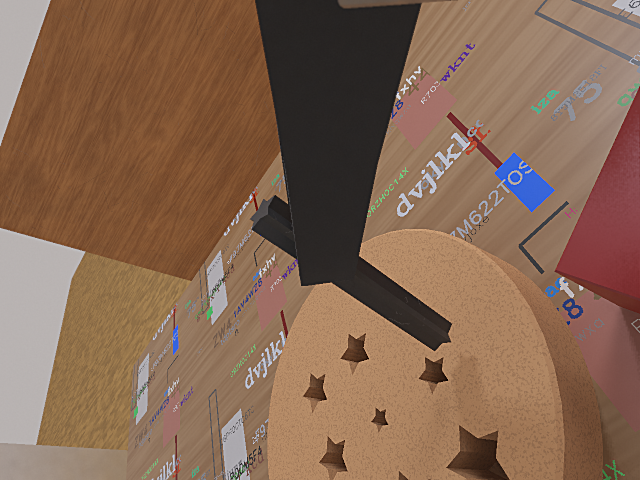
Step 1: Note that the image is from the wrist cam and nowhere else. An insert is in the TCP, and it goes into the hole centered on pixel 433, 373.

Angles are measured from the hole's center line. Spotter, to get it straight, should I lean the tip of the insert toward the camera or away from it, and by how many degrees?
Away from the camera, 3.3°

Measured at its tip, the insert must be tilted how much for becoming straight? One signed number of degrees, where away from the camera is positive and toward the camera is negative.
+3.3°

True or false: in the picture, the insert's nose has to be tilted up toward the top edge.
True

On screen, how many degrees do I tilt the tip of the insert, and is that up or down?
13.5°, up

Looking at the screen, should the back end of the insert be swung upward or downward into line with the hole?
downward

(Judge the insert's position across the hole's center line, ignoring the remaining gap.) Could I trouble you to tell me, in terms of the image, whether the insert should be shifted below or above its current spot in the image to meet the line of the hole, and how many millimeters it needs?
Below, 15.1 mm

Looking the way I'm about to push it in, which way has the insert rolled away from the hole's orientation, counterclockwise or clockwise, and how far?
Clockwise, 7.9°.

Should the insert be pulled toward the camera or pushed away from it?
pushed

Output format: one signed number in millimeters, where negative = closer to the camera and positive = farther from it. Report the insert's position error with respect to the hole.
-11.1

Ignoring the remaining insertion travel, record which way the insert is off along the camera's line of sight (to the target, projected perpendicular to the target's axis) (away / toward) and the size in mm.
Toward, 11.1 mm
